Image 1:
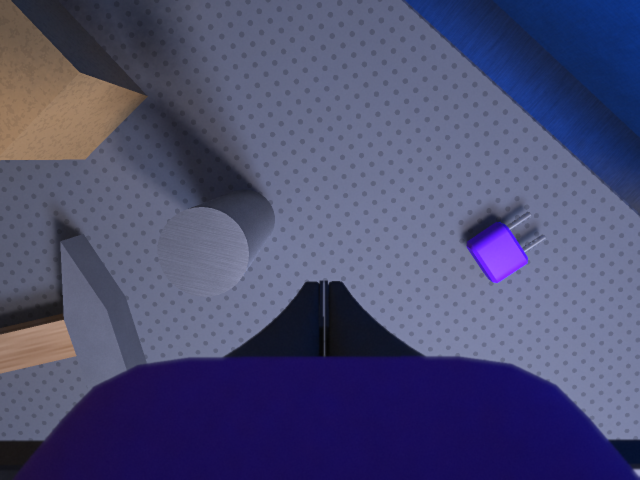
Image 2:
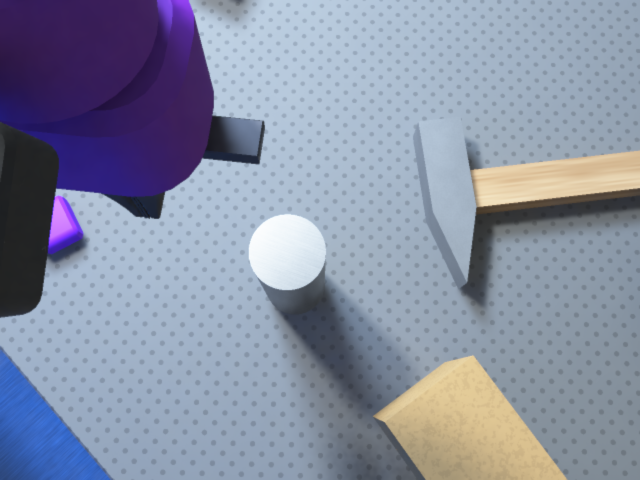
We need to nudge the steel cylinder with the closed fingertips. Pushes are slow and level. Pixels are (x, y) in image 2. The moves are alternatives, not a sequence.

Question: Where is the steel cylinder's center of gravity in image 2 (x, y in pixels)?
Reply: [291, 270]

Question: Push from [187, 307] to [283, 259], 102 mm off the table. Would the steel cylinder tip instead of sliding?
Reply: Yes

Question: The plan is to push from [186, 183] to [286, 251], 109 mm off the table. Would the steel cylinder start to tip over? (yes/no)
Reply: yes
